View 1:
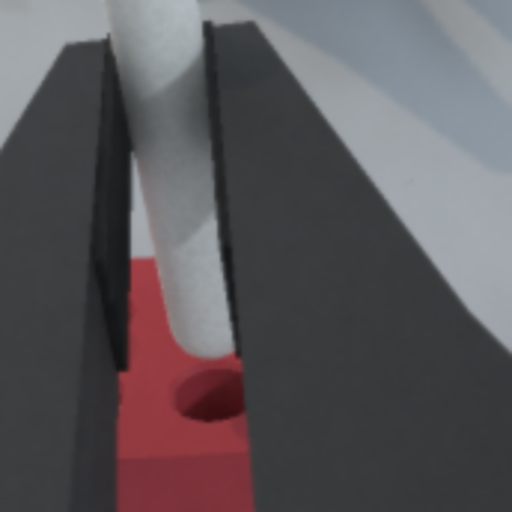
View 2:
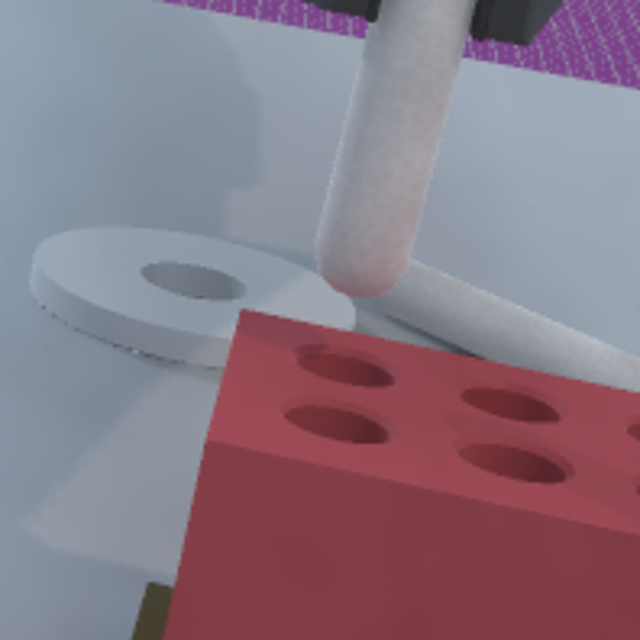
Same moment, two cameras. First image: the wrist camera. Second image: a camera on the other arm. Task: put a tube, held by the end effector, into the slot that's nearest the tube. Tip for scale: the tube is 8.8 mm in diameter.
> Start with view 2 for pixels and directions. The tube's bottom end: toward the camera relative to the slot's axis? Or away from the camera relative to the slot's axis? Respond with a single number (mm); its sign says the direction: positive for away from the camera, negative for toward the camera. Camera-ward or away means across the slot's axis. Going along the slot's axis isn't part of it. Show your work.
View 2: tip at (351, 294), slot at (346, 365)
View 1: tip at (215, 348), slot at (214, 390)
Let g be the gap along the axis, d the offset away from view 2's camera, and s the offset to the right in view 2
s ≈ -1.0 mm
In view 2 it looks 6.6 mm out along the axis: 0.95 g + 0.32 d = 6.6
In view 1 it looks 4.6 mm out along the axis: 0.76 g - 0.64 d + 0.1 s = 4.6
Solving: g = 6.7 mm, d = 0.6 mm
=> 0.6
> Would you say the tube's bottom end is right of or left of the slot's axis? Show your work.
Tip at (351, 294), slot at (346, 365)
Gap along the axis ≈ 6.8 mm
Pushed straight in, it lands at (336, 360)
Its miss has a component of 10.7 px left
Scale that way ≈ 10.8 px/mm
Offset = 10.7 / 10.8 = 1.0 mm
=> Left
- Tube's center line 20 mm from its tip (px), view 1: (186, 200)
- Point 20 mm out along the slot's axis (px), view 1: (191, 248)
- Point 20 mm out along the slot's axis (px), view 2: (391, 165)
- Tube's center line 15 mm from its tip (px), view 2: (389, 143)
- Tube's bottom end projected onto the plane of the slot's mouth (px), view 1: (222, 394)
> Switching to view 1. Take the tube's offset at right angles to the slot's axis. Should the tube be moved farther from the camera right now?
Yes
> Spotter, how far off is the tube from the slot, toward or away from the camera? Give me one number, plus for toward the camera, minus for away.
+0.9 mm
